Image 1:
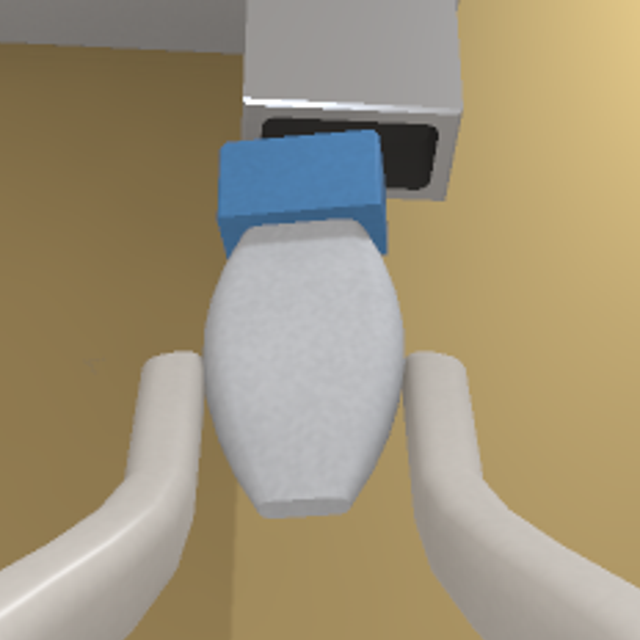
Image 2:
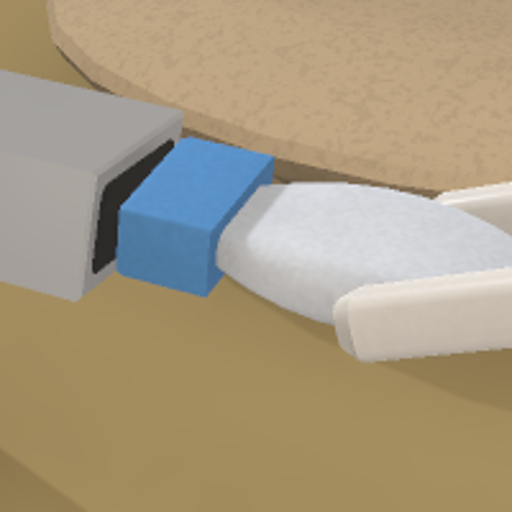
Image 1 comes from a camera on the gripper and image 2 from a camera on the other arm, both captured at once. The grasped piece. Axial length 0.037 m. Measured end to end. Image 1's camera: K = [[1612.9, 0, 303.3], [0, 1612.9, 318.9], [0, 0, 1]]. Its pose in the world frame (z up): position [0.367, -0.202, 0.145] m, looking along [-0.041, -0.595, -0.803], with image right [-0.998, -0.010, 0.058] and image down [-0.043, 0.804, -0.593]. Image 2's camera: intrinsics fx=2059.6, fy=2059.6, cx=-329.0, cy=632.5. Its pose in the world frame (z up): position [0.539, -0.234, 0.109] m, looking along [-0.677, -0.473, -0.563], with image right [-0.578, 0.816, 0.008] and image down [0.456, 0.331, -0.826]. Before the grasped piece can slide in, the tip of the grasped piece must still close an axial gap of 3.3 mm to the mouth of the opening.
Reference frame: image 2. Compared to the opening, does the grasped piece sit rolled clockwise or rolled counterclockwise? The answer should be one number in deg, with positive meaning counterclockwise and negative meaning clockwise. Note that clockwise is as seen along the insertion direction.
11

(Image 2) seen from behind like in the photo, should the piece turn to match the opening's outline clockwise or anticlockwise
clockwise

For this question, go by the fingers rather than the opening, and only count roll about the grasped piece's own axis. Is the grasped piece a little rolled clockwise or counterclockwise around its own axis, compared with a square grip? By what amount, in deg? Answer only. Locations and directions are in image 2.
counterclockwise, 7°

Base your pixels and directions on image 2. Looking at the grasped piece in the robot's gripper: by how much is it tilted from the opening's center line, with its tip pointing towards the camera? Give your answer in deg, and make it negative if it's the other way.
1

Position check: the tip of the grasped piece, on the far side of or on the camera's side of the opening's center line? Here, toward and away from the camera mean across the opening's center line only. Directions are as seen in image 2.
camera's side

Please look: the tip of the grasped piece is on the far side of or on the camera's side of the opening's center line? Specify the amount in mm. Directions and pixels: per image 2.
camera's side, 5 mm
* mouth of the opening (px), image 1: [347, 154]
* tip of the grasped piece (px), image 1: [303, 161]
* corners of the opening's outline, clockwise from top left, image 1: [262, 116], [440, 125], [428, 190], [258, 182]
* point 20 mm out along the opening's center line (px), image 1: [349, 323]
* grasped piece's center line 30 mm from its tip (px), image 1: [303, 434]
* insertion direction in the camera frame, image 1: [0.01, -0.80, 0.59]
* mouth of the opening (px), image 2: [133, 205]
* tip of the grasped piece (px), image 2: [149, 204]
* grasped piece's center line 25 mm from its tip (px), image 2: [409, 267]
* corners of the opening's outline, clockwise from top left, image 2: [102, 186], [175, 134], [162, 222], [90, 278]
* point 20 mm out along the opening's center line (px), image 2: [330, 255]
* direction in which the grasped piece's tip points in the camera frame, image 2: [-0.82, -0.33, 0.47]
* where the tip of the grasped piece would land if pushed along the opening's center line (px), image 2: [117, 196]
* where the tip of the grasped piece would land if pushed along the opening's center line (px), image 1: [303, 135]
